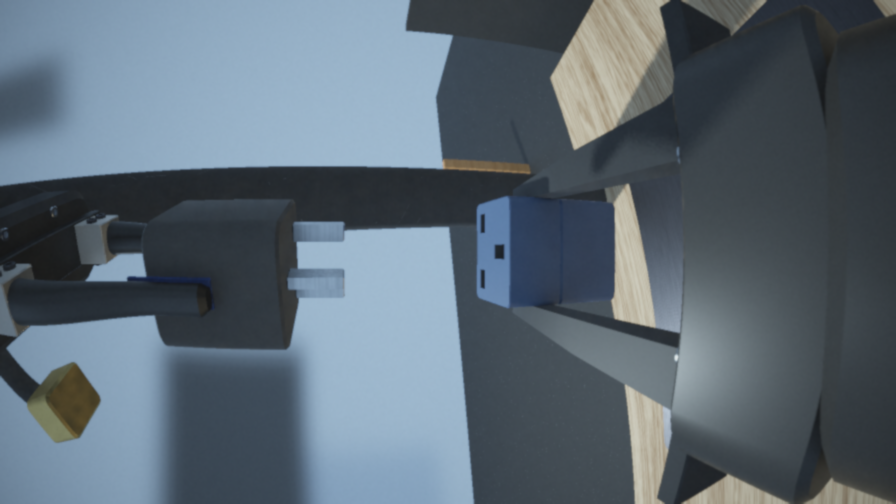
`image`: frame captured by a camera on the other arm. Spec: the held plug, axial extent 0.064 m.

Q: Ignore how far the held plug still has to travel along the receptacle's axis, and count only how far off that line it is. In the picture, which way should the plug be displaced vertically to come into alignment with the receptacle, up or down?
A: Up
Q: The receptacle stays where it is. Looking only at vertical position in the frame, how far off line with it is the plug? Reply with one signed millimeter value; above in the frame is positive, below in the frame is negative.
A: -6.3 mm
